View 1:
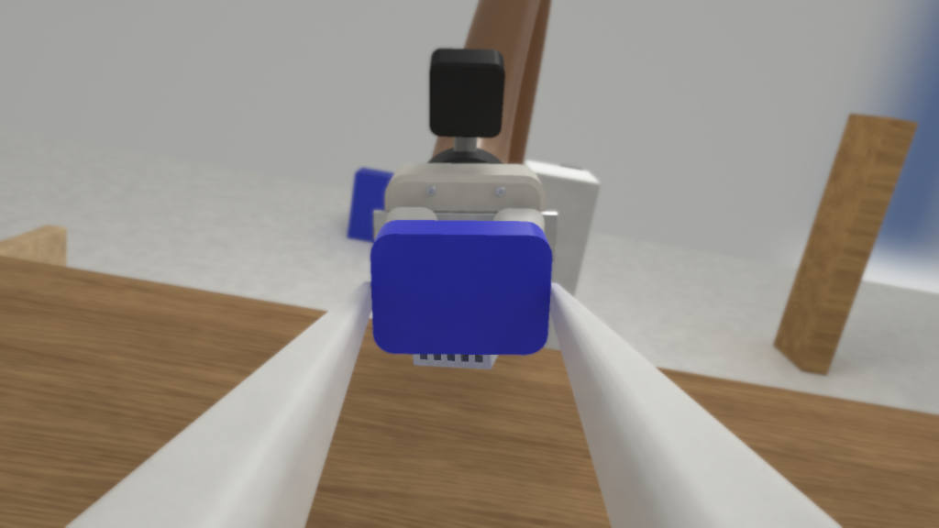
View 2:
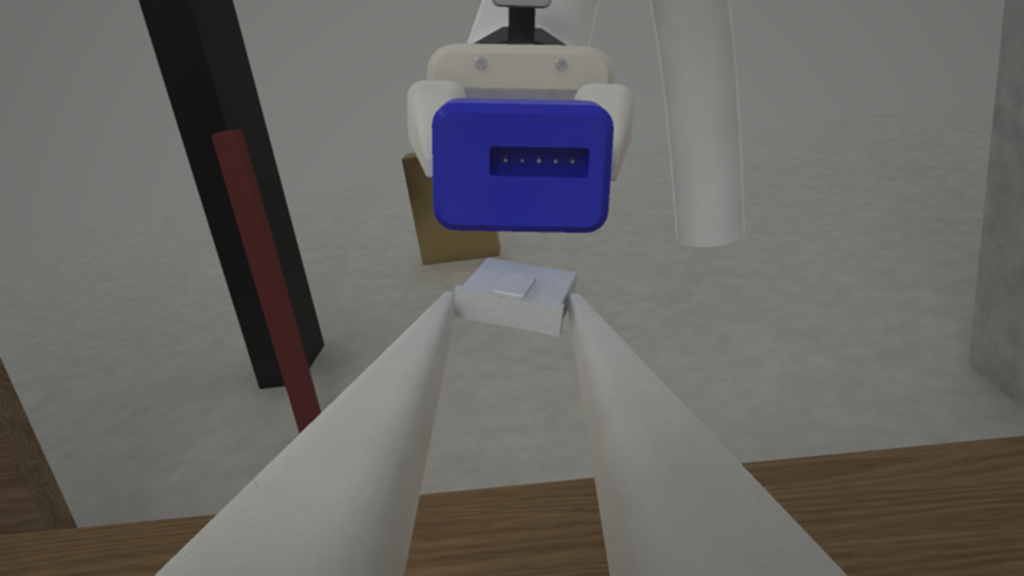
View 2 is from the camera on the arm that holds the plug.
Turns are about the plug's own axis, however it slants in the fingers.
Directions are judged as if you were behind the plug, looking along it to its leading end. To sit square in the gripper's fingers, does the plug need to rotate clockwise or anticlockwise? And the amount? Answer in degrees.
Anticlockwise, 4°
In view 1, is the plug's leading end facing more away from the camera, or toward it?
Toward
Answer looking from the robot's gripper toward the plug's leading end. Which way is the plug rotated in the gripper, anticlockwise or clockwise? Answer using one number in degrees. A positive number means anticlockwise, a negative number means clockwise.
-4
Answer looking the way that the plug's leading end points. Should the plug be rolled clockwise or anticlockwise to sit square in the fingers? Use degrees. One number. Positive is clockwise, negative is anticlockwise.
-4
